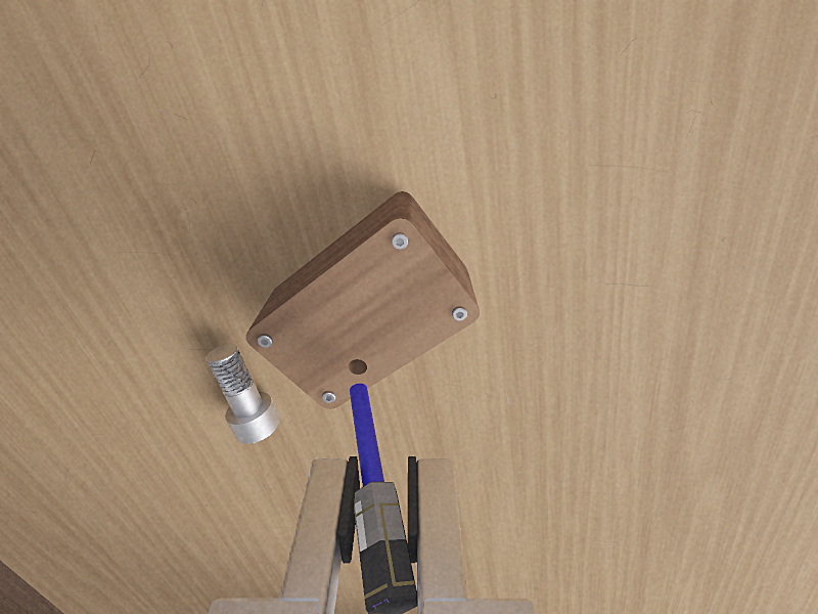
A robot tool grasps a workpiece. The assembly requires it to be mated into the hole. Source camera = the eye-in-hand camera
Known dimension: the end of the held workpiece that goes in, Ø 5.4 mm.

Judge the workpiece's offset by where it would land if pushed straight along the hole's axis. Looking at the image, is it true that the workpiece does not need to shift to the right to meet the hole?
Yes
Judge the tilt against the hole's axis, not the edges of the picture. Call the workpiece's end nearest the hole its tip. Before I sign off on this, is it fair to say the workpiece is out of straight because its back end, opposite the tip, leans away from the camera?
Yes
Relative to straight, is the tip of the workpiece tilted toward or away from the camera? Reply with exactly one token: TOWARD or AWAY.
TOWARD
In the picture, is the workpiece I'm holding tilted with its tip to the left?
Yes
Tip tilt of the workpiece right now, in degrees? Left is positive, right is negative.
+14°
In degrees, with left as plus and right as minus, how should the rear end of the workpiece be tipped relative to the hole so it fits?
+14°
